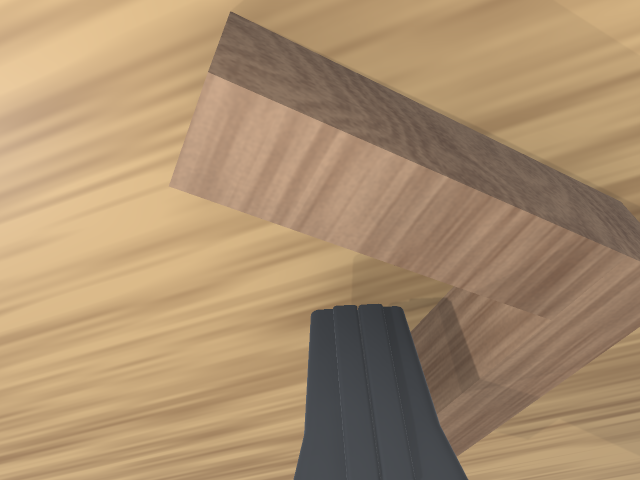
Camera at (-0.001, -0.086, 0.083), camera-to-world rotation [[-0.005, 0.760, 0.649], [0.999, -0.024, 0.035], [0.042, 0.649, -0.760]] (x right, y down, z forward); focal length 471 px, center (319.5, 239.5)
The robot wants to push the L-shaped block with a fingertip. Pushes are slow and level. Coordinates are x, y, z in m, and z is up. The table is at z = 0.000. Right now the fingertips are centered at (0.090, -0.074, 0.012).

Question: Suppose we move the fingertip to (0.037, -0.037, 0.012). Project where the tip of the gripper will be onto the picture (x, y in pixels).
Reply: (589, 132)

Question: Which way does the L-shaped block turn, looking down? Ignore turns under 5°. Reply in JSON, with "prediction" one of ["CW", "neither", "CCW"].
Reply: {"prediction": "CW"}

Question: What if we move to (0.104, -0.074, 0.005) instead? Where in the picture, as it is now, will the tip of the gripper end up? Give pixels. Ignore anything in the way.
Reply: (350, 345)

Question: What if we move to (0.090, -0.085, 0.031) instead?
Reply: (314, 411)

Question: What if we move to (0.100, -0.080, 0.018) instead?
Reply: (332, 381)
